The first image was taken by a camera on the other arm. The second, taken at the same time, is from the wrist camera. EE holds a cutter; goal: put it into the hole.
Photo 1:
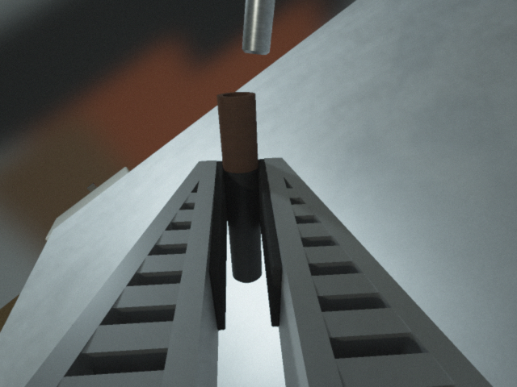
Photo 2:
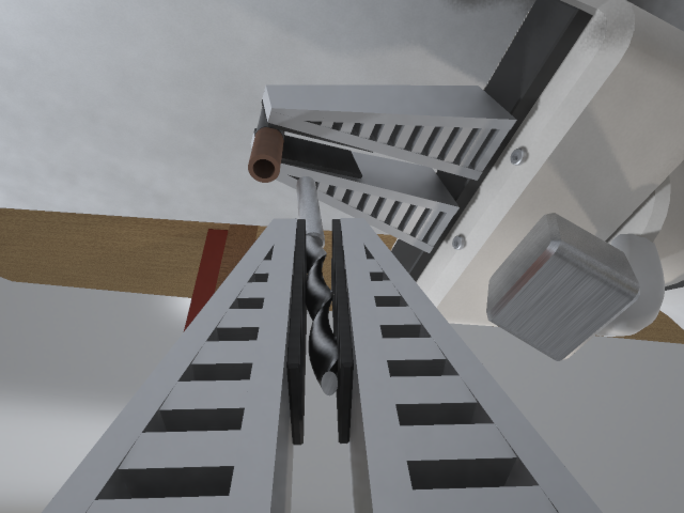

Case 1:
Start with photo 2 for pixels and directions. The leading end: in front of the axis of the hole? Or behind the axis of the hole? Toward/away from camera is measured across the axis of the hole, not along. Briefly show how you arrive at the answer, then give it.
Photo 2: leading end at (305, 184), hole at (263, 168)
Photo 1: leading end at (255, 53), hole at (236, 94)
Let g be the gap along the axis, d the offset away from photo 2's camera, and s the offset to the right in photo 2
s ≈ 10.1 mm
In photo 2 it looks 1.4 mm out along the axis: 0.5 g + 0.86 d - 0.08 s = 1.4
In photo 1 it looks 6.2 mm out along the axis: 0.99 g - 0.02 d - 0.13 s = 6.2
Solving: g = 7.6 mm, d = -1.8 mm
=> In front

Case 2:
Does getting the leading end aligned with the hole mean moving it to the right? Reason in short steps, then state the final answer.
Leading end at (305, 184), hole at (263, 168)
Gap along the axis ≈ 7.6 mm
Pushed straight in, it lands at (306, 168)
Its miss has a component of 42.2 px to the right
Scale that way ≈ 4.16 px/mm
Offset = 42.2 / 4.16 = 10.1 mm
=> No

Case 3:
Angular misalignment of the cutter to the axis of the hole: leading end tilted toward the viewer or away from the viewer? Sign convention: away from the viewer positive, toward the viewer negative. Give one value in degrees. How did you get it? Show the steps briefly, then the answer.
Leading end at (305, 184)
50 mm back along its center line: (324, 341)
If it were straight, that would be at (299, 371)
The difference has a component of 28.6 px toward the viewer
At about 4.46 px/mm, that's 28.6 / 4.46 = 6.4 mm
Its tail end leans asin(6.4 / 50) = 7° that way, so its leading end points away from the viewer
=> 7

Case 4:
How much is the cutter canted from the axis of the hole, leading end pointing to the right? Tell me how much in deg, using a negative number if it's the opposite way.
-3
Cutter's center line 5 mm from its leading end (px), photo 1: (258, 18)
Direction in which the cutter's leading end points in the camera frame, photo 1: [-0.10, 0.89, 0.44]
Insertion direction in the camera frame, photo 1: [0.04, 0.91, 0.42]
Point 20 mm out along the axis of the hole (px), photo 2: (255, 217)
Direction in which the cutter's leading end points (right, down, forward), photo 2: [-0.11, -0.56, 0.82]
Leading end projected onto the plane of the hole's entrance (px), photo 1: (257, 101)

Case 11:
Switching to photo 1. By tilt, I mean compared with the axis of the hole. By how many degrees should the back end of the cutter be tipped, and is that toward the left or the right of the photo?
8°, toward the left.

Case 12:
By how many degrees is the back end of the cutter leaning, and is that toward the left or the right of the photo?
8°, toward the right.
